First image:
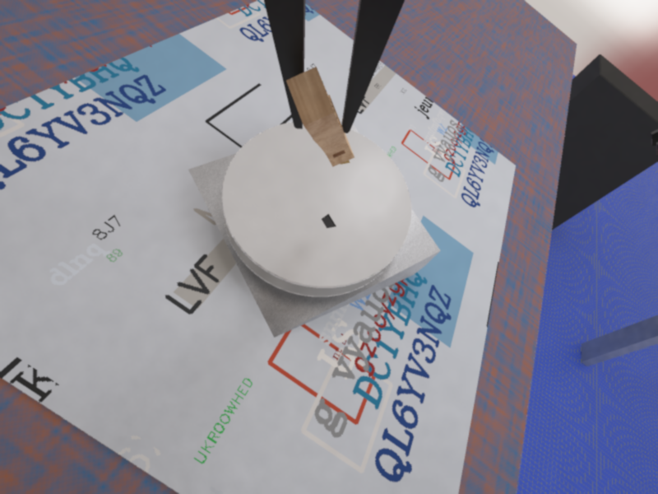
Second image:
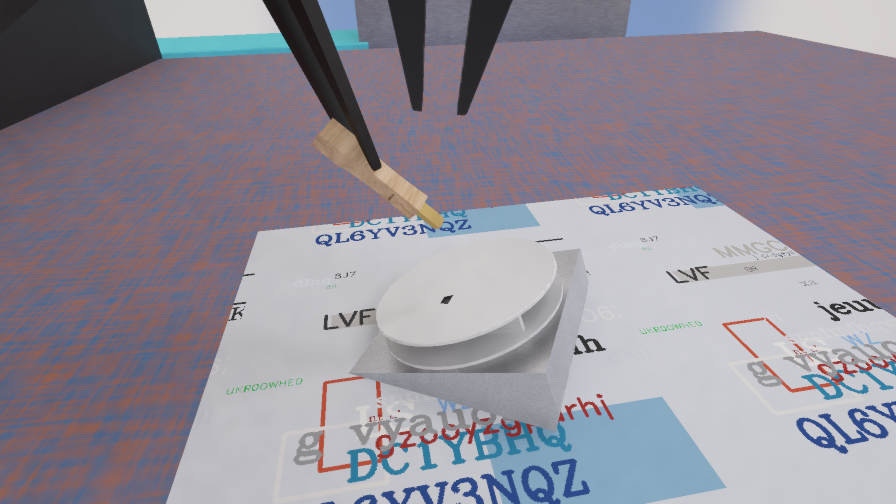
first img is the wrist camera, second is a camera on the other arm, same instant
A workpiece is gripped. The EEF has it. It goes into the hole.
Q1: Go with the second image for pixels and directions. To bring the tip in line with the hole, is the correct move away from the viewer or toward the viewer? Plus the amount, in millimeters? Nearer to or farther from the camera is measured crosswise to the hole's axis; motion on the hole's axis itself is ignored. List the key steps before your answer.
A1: The second image: tip at (440, 225), hole at (446, 299)
The first image: tip at (343, 157), hole at (328, 221)
Let g be the gap along the axis, d the offset away from the second image's camera, and s the offset to the right in the second image
s ≈ 10.2 mm
In the second image it looks 32.7 mm out along the axis: 0.88 g + 0.48 d - 0.01 s = 32.7
In the first image it looks -3.0 mm across the axis (right is positive): -0.98 d + 0.19 s = -3.0
Solving: g = 34.5 mm, d = 5.0 mm
Answer: 5.0 mm toward

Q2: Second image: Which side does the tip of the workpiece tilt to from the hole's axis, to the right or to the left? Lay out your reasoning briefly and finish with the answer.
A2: Tip at (440, 225)
50 mm back along its center line: (352, 155)
If it were straight, that would be at (400, 120)
The difference has a component of 58.1 px to the left
At about 2.34 px/mm, that's 58.1 / 2.34 = 24.8 mm
Its tail end leans asin(24.8 / 50) = 30° that way, so its tip points to the right
Answer: right
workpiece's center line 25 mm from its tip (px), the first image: (334, 141)
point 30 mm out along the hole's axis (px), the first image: (340, 187)
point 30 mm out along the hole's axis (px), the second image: (424, 245)
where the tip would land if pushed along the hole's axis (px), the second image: (464, 287)
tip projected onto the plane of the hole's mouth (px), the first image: (328, 201)
